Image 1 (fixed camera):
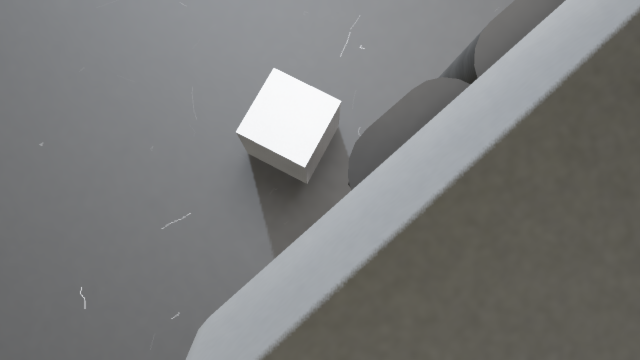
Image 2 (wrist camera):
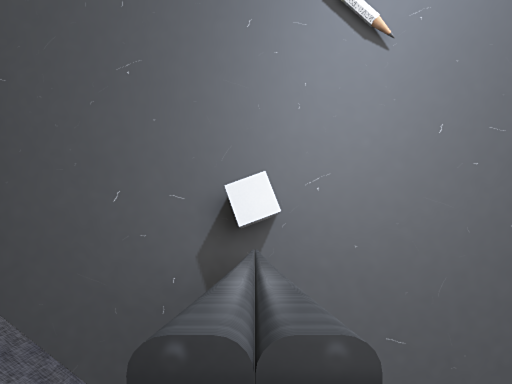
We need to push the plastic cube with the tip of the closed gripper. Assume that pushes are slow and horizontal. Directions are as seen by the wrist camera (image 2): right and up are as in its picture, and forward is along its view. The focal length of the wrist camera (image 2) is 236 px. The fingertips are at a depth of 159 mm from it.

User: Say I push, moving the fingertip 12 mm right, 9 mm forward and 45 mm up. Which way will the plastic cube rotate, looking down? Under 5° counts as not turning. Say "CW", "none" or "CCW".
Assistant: CCW
